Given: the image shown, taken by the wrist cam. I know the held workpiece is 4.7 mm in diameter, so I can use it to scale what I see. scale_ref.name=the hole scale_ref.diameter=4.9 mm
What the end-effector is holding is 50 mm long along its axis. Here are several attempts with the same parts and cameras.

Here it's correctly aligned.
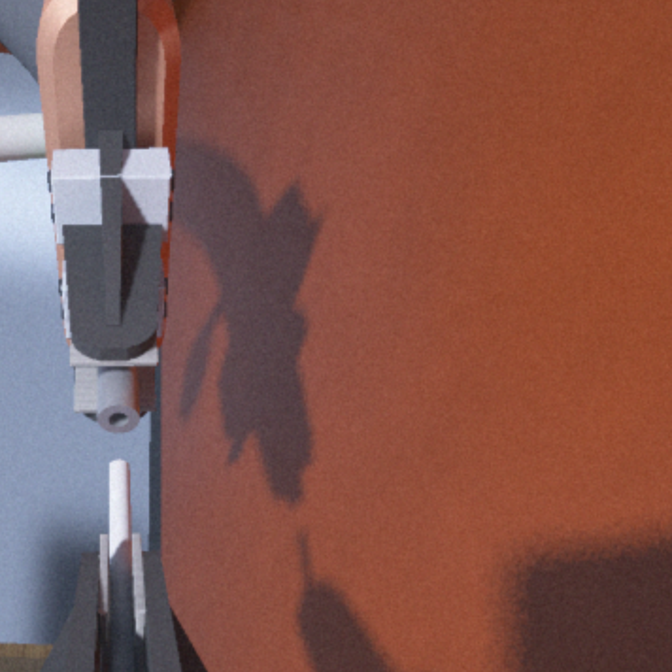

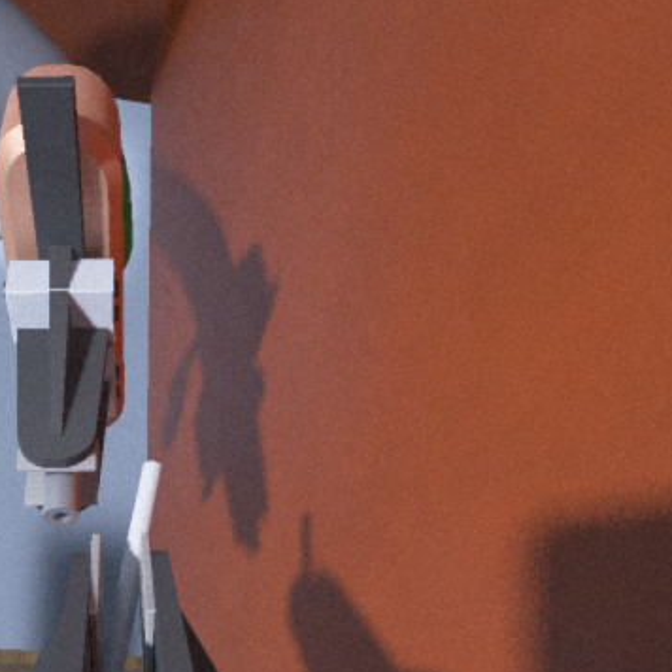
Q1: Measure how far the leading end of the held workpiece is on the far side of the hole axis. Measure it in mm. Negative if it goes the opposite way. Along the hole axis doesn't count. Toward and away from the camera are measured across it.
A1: -24.5
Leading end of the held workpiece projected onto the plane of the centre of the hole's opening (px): (153, 462)

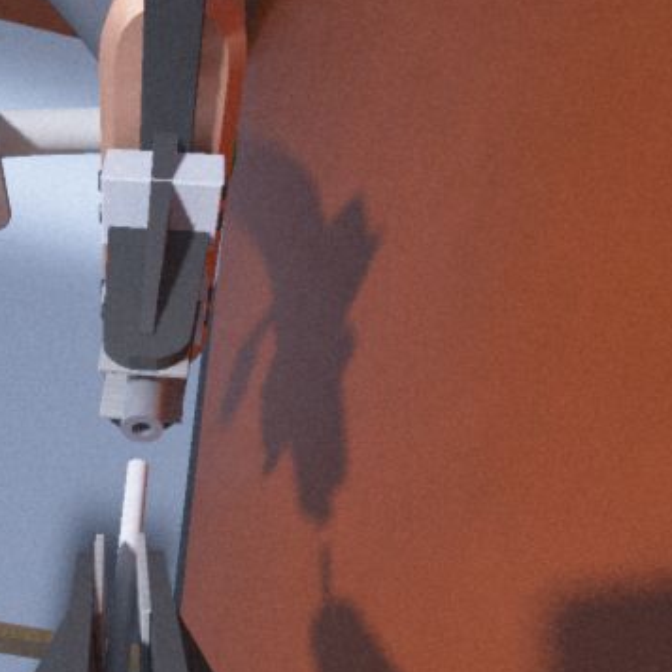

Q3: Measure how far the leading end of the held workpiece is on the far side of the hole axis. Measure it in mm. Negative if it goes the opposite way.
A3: 0.0
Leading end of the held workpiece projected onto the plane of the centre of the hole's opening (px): (142, 429)

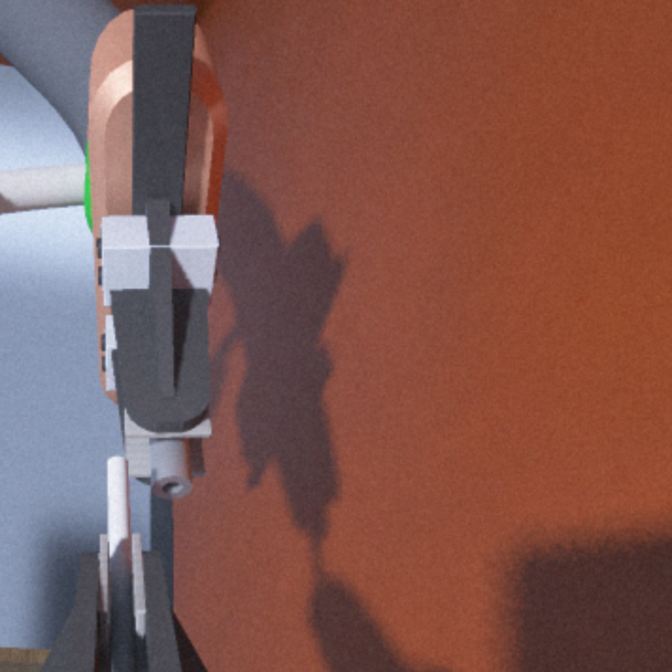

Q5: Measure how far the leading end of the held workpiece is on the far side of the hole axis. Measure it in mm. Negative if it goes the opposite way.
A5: -13.0
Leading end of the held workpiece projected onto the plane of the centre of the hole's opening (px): (117, 458)

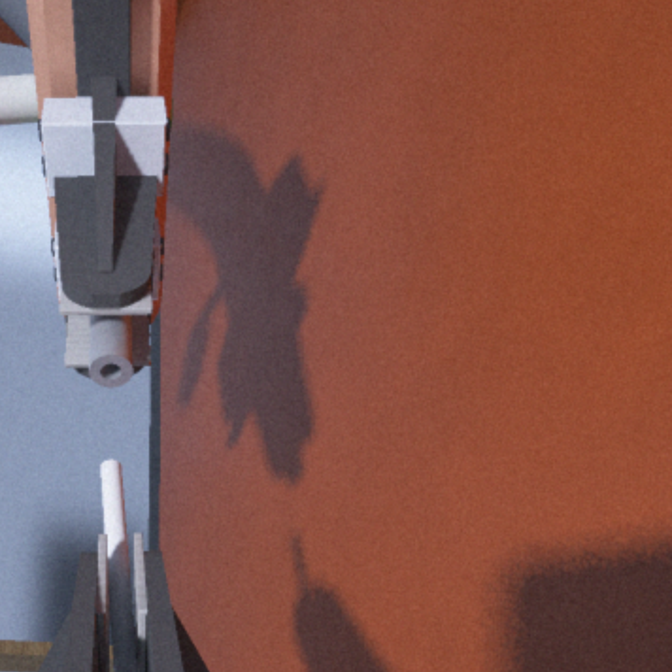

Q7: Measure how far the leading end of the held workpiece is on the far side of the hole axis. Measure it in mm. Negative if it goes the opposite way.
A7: 9.2
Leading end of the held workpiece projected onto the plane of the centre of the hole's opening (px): (110, 400)

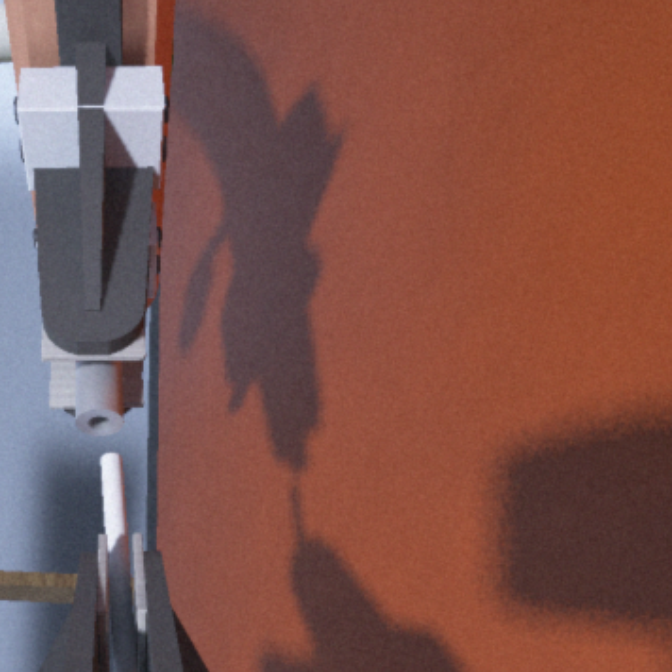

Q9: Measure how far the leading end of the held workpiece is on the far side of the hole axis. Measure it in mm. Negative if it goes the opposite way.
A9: 10.7
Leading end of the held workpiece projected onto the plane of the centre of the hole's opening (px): (111, 449)

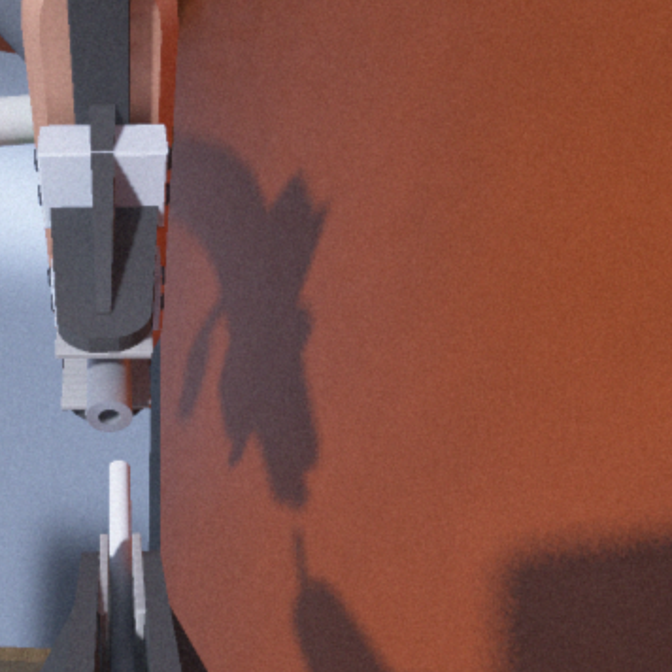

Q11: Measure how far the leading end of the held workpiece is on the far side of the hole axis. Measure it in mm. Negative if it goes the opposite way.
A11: 10.3
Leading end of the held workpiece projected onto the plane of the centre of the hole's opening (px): (119, 447)

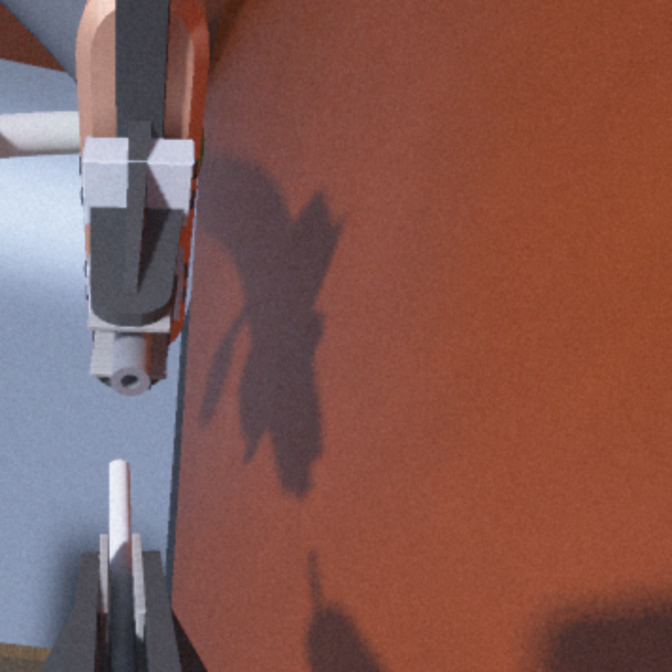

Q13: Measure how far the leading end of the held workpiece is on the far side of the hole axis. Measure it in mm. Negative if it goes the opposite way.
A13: -2.9
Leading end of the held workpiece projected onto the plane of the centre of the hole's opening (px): (125, 373)
